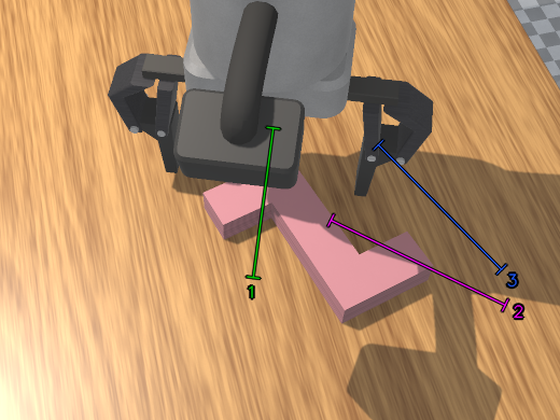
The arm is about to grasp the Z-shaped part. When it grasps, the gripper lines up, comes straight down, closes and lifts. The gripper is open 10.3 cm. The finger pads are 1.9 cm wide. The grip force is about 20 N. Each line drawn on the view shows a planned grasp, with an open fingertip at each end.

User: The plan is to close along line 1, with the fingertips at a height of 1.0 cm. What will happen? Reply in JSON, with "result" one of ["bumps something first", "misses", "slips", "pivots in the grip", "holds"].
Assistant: {"result": "holds"}
